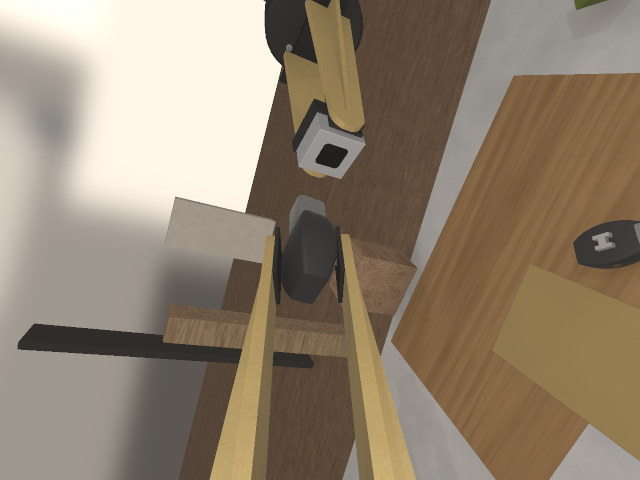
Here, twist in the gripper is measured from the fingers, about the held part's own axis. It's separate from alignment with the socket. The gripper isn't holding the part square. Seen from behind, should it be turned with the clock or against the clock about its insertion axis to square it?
It should be turned against the clock.
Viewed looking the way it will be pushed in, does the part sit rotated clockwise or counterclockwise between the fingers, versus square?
clockwise
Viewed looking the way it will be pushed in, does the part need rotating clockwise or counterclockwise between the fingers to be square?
counterclockwise
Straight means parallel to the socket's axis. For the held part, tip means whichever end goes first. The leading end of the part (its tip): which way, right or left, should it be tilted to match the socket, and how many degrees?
Left, 3°
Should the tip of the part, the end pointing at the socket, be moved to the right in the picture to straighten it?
No
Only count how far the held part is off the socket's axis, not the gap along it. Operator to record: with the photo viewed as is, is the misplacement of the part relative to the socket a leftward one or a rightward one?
Leftward
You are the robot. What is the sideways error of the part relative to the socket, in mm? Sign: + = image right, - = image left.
-17.1 mm
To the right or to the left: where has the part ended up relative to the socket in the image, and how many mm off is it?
To the left, 17.1 mm
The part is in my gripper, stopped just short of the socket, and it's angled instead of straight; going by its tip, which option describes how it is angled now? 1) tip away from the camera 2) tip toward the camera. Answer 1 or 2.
1
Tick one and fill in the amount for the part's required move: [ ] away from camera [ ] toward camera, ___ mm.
Toward camera, 3.2 mm
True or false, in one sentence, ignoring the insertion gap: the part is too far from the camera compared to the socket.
True, it is too far from the camera.
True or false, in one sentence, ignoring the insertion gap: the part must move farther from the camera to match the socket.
False, it must not move farther from the camera.
